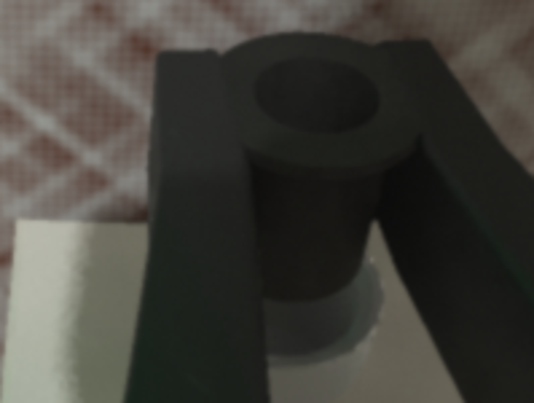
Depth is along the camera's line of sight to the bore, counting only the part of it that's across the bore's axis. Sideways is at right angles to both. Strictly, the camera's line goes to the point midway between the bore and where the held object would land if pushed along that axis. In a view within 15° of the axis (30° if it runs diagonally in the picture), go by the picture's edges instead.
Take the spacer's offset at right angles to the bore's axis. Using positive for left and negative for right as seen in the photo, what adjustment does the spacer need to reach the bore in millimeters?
-0.9 mm
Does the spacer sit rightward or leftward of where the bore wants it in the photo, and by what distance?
Leftward, 0.9 mm
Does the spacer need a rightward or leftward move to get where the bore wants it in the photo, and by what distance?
Rightward, 0.9 mm
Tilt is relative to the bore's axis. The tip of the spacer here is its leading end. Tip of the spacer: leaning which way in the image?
Right
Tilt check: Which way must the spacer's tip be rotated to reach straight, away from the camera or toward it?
The tip must be rotated 3° away from the camera.
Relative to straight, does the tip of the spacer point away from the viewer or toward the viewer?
toward
